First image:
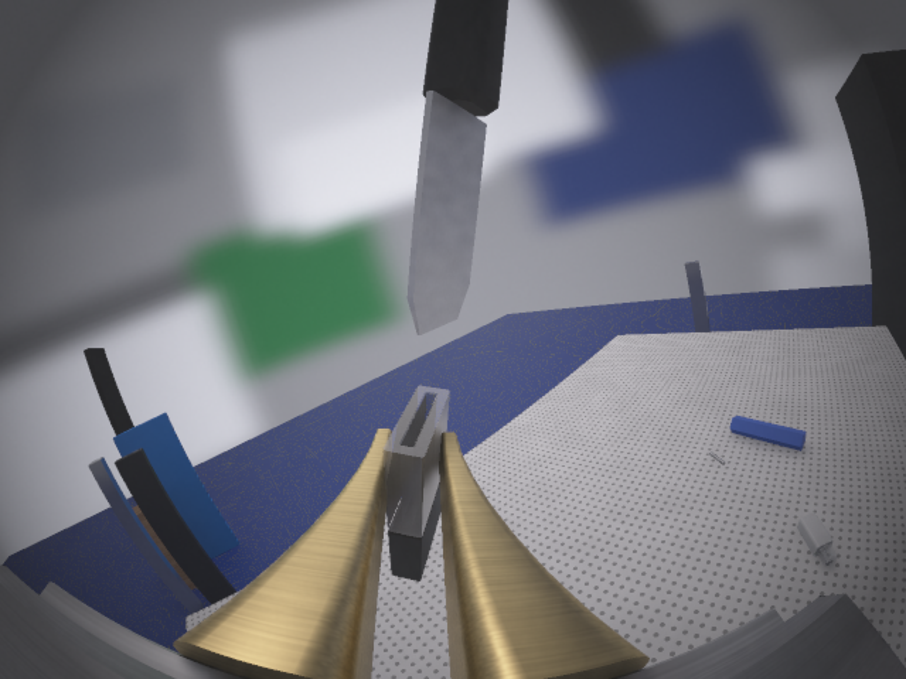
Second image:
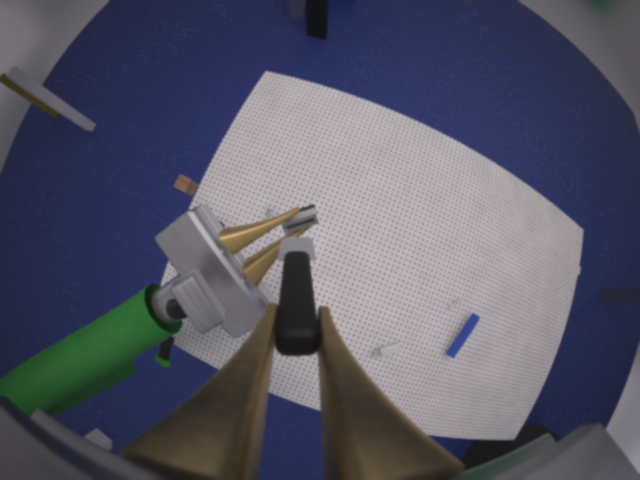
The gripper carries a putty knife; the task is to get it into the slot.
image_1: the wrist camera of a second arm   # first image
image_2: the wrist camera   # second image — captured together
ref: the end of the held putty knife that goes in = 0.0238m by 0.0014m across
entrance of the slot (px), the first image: (420, 416)
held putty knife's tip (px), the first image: (439, 326)
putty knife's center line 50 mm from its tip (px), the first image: (462, 94)
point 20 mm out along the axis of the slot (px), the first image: (423, 343)
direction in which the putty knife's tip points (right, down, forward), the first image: [-0.10, 0.94, 0.33]
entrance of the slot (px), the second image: (300, 223)
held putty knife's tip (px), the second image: (297, 237)
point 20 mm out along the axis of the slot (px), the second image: (299, 229)
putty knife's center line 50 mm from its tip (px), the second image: (296, 262)
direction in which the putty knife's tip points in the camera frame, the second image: [-0.08, -0.31, 0.95]
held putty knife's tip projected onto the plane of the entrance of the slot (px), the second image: (298, 229)
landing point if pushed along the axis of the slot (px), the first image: (433, 425)

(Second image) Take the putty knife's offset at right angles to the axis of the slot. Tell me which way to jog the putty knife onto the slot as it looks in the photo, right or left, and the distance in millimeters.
Right, 1.7 millimeters

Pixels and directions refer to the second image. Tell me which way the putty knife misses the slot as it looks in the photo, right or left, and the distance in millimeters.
Left, 1.7 millimeters

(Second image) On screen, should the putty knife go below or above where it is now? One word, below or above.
above

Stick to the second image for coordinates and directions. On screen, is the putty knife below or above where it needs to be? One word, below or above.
below

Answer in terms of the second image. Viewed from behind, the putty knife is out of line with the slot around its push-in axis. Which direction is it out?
Clockwise

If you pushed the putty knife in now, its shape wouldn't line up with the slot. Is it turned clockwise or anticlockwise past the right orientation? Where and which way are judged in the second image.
It's turned clockwise past it.

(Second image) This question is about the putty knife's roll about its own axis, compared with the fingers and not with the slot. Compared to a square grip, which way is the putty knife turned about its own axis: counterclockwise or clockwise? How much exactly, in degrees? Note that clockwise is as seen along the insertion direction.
counterclockwise, 4°

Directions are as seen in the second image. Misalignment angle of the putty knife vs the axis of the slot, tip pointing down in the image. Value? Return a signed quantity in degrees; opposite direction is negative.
-1

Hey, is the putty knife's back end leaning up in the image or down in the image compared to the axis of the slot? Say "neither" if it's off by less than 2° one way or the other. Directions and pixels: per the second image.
neither

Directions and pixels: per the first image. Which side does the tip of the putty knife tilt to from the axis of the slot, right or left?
left

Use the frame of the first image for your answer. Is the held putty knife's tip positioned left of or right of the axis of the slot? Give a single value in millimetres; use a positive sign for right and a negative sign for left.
+3.3

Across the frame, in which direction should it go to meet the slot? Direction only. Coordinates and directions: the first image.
left

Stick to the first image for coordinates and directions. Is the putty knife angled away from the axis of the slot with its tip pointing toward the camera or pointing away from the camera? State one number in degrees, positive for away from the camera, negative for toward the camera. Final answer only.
-1
